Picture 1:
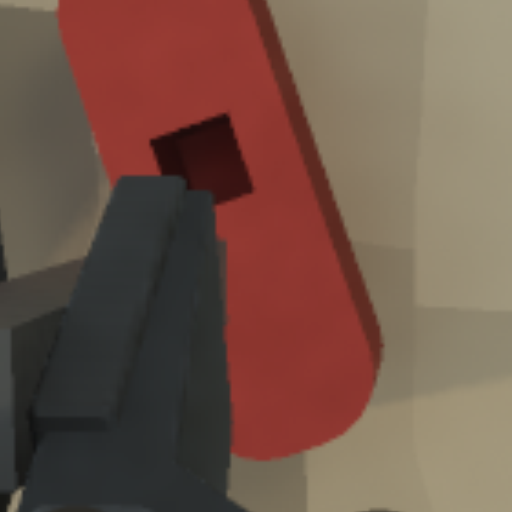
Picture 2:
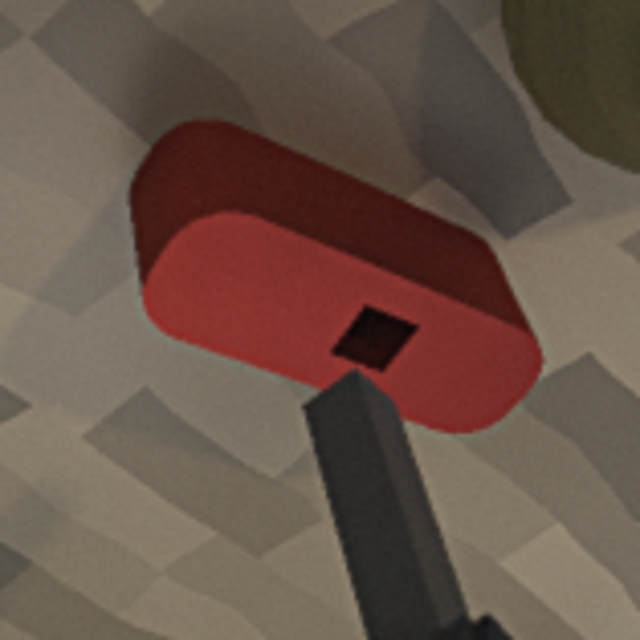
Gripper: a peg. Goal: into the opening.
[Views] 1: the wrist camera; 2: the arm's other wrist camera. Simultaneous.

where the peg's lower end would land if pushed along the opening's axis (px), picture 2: [317, 302]
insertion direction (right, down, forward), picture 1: [-0.03, -0.02, 1.00]
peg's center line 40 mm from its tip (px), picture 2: [420, 631]
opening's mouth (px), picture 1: [201, 165]
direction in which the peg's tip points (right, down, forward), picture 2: [-0.26, -0.76, 0.60]
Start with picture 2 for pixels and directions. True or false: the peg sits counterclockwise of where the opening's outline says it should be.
False.
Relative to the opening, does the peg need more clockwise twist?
No.
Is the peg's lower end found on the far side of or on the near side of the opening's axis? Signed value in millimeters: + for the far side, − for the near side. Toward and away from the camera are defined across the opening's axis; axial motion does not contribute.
-10.6
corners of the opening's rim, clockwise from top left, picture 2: [365, 304], [420, 326], [383, 373], [328, 353]
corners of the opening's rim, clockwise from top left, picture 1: [149, 140], [227, 111], [255, 192], [176, 219]
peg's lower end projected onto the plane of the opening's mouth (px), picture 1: [215, 265]
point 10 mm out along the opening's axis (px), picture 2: [389, 381]
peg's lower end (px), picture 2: [349, 403]
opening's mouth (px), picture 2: [374, 339]
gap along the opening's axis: 23.1 mm
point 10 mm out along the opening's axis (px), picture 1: [188, 166]
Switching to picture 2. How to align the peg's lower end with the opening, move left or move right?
right
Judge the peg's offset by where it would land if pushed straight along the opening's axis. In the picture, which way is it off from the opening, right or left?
left
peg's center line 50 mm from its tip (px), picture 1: [82, 333]
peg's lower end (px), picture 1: [185, 281]
